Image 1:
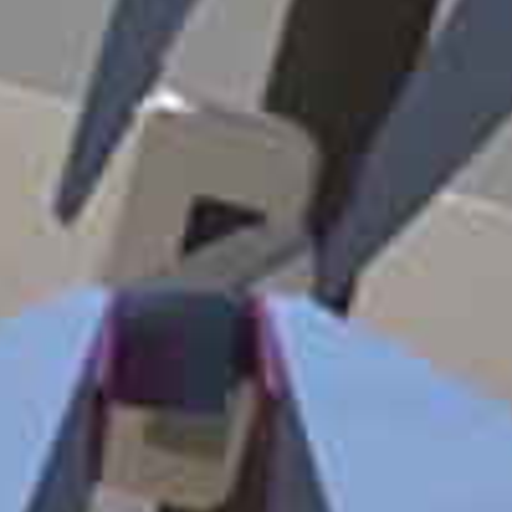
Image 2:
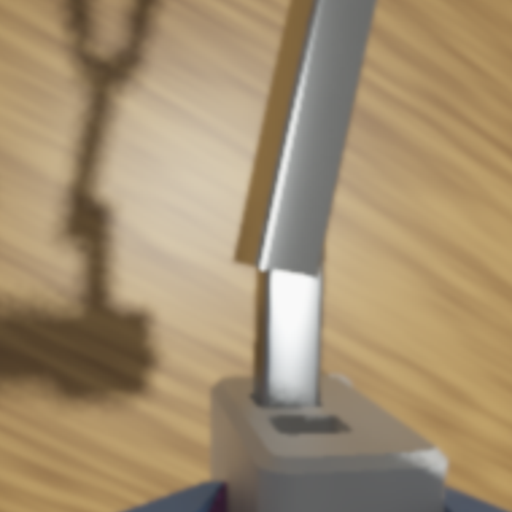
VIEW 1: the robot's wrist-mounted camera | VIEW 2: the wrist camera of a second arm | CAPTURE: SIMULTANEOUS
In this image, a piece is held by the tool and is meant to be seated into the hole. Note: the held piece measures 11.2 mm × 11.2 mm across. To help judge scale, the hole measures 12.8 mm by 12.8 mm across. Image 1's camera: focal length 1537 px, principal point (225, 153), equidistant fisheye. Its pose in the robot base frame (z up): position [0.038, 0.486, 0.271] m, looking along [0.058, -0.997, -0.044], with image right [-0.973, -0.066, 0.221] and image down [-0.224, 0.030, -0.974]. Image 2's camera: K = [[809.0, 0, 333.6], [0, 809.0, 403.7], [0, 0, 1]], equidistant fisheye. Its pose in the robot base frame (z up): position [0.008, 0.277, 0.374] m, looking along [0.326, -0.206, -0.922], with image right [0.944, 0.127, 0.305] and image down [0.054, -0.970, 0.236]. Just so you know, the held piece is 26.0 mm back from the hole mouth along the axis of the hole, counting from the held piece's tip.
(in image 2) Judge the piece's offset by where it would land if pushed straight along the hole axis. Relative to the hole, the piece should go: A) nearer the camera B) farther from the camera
B

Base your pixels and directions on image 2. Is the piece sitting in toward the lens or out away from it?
in

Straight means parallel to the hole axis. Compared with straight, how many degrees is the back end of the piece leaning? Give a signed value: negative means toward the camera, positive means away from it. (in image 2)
+3°

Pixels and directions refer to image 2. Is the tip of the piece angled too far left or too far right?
Too far left

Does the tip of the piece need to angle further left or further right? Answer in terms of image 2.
Further right

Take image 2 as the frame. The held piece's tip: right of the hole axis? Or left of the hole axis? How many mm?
Left, 6.5 mm

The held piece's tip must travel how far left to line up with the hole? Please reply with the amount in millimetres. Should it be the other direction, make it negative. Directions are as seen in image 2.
-6.5

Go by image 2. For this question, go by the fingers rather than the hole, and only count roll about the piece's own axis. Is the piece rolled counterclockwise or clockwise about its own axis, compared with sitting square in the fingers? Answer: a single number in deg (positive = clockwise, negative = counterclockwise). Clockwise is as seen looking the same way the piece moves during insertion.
0

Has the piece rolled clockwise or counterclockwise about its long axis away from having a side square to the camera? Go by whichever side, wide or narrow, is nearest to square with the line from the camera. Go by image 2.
Counterclockwise

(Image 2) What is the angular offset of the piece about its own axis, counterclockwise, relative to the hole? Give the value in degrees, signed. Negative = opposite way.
12
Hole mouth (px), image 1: (222, 242)
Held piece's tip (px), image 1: (274, 268)
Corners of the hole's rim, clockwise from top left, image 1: (193, 192), (272, 213), (251, 290), (173, 270)
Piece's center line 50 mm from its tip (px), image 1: (219, 312)
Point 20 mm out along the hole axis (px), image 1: (224, 258)
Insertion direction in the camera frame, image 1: [-0.02, -0.06, 1.00]
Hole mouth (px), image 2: (308, 424)
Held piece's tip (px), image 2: (274, 270)
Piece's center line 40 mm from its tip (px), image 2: (325, 33)
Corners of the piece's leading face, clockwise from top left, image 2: (230, 261), (290, 272), (320, 280), (256, 267)
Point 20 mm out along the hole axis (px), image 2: (313, 306)
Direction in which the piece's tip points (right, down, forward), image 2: [-0.21, 0.96, 0.17]
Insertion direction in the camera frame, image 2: [-0.04, 0.97, 0.22]
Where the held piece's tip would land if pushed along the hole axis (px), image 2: (270, 426)
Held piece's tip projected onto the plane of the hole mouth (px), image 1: (266, 246)

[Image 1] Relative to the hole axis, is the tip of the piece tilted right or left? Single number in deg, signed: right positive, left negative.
10

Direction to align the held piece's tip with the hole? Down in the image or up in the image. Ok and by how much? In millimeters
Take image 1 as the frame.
Up, 0.7 mm

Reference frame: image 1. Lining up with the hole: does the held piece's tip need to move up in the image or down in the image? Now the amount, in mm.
Up, 0.7 mm
